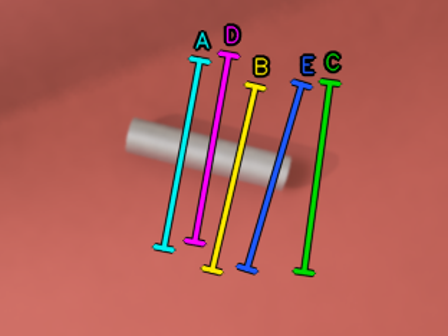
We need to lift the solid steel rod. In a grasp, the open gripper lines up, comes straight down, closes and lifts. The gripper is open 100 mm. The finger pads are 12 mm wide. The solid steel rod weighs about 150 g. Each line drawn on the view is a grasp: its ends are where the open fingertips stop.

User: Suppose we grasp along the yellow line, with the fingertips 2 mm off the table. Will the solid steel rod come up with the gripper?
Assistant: Yes.
